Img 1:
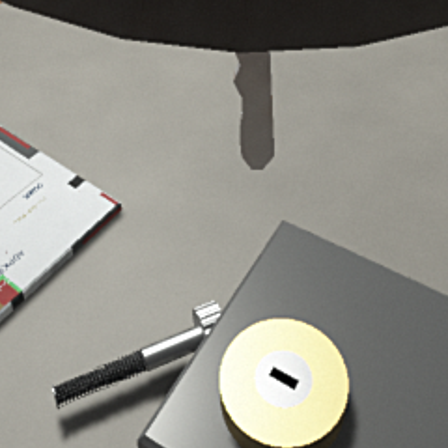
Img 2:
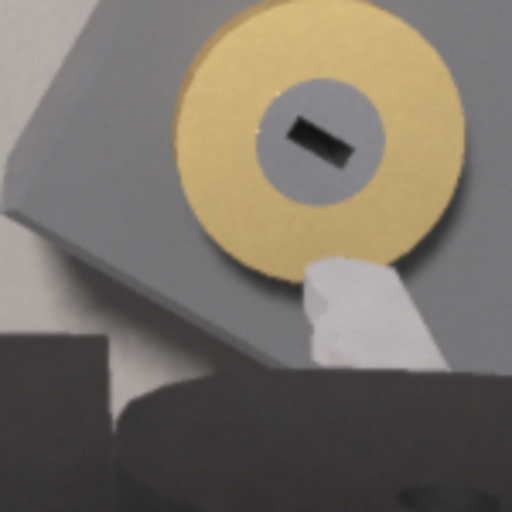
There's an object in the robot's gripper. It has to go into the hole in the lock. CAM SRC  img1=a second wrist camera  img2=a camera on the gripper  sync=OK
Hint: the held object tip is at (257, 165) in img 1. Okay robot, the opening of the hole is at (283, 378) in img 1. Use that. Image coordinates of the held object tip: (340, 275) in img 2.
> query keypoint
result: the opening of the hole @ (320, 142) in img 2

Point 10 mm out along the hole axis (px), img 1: (285, 350)
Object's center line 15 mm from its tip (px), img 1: (252, 95)
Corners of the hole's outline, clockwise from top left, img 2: (298, 115), (355, 148), (342, 170), (285, 137)
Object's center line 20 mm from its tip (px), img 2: (369, 347)
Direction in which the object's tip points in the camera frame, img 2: [0.08, -0.21, 0.98]
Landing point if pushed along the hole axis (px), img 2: (252, 130)
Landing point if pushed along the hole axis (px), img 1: (253, 372)
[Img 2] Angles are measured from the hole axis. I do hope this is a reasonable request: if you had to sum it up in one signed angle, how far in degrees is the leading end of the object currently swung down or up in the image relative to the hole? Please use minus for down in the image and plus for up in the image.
-2°
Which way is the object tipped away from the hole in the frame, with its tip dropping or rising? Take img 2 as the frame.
dropping
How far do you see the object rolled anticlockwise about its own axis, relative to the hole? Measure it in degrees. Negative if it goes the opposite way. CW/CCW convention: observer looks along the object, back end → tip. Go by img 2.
29
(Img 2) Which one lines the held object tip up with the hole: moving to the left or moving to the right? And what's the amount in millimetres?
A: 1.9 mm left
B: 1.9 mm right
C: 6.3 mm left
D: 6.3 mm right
D
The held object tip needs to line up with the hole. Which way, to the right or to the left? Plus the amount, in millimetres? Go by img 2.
6.3 mm right
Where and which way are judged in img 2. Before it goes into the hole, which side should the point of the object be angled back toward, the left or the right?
It should be angled back toward the left.
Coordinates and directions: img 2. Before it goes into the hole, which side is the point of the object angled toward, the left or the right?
It's angled toward the right.
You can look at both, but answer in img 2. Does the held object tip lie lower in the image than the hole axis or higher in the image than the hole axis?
Higher
